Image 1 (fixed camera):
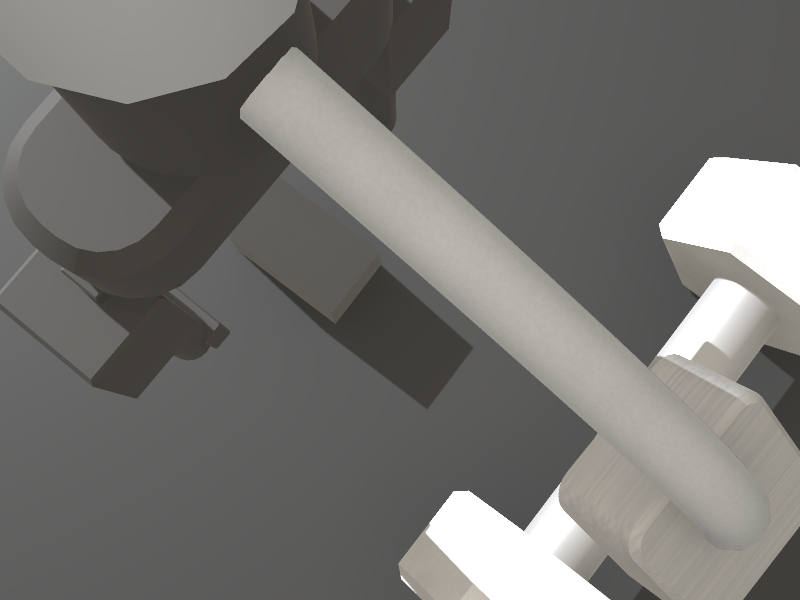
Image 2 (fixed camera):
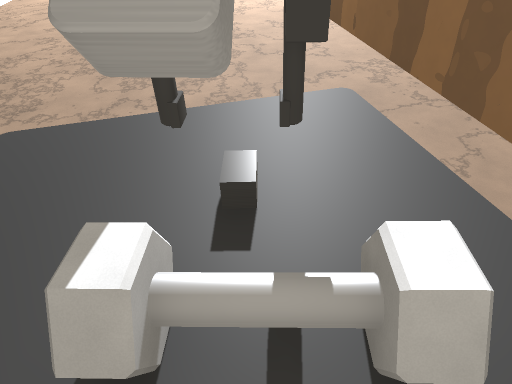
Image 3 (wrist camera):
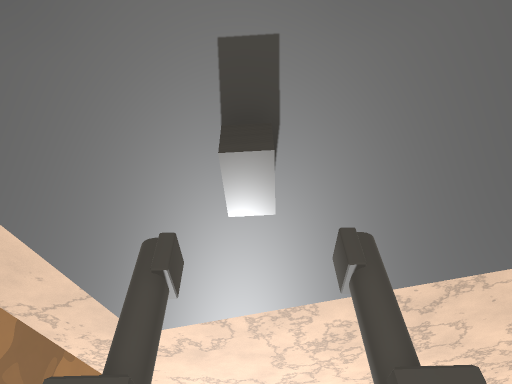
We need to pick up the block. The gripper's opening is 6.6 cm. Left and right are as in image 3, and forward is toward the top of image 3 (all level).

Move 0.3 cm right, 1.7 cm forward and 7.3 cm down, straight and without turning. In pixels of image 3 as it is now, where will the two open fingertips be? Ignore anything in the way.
(200, 123) and (319, 119)

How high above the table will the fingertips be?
-1.5 cm

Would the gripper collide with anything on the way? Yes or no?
Yes

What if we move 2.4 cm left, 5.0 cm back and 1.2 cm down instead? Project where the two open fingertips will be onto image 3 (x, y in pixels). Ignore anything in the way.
(154, 288) and (274, 284)

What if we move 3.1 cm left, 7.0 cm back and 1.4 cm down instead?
(150, 302) and (259, 299)

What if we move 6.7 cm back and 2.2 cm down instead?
(202, 287) and (310, 284)

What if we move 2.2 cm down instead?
(187, 210) and (326, 206)

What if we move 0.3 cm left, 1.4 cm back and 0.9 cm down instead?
(182, 251) and (320, 247)

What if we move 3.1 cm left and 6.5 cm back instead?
(142, 321) and (260, 318)

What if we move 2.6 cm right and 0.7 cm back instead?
(242, 257) and (391, 253)
